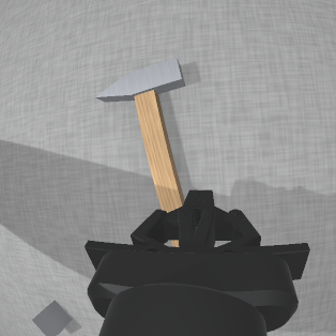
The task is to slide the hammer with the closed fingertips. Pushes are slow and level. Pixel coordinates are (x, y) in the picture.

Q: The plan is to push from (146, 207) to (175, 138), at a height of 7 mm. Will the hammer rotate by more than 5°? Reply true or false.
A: true
